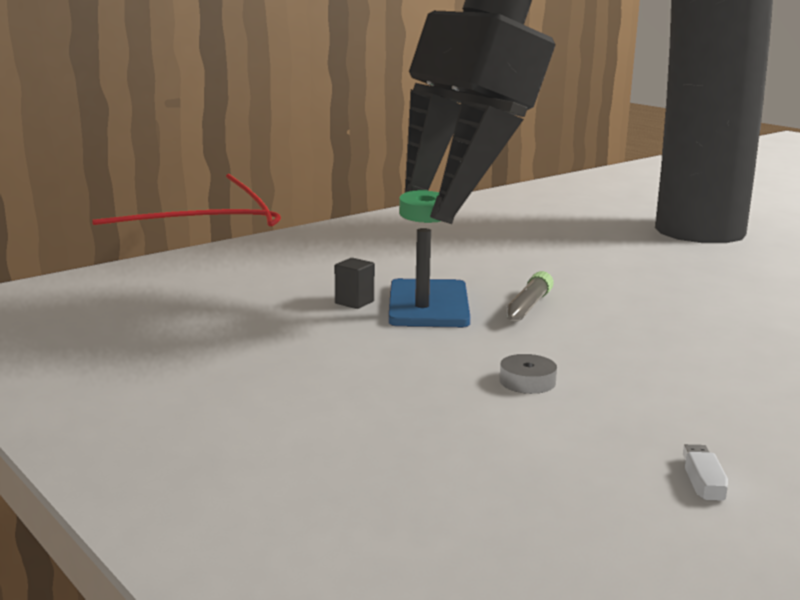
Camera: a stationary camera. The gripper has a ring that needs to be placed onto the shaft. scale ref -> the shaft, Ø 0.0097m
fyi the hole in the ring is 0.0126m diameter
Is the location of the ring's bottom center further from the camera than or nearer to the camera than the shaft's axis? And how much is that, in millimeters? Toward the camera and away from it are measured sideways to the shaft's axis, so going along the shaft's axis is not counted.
Unclear from this view: probably between 3.0 mm nearer and 8.0 mm further. I'd look again from closer, or from another side.

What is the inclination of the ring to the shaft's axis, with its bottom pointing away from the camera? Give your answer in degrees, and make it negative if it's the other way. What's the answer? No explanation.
3

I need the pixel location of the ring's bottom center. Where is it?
(425, 214)

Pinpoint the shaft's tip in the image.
(423, 230)

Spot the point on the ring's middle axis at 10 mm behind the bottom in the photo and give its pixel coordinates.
(425, 199)

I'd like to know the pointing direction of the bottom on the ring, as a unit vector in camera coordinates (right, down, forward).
[-0.03, 0.92, 0.40]

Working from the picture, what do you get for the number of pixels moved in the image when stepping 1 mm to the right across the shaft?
1.5

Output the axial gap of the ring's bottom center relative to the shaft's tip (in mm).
10.8 mm

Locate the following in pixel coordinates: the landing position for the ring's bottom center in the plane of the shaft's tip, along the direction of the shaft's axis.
(424, 230)
